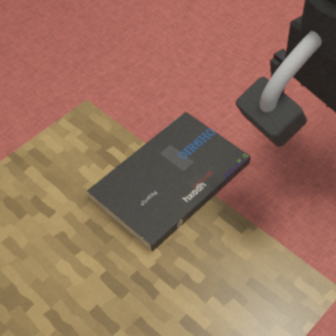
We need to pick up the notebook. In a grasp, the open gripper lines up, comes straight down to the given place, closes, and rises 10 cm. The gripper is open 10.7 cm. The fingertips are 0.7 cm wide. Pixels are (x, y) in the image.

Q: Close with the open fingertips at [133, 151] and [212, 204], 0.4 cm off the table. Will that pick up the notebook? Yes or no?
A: Yes
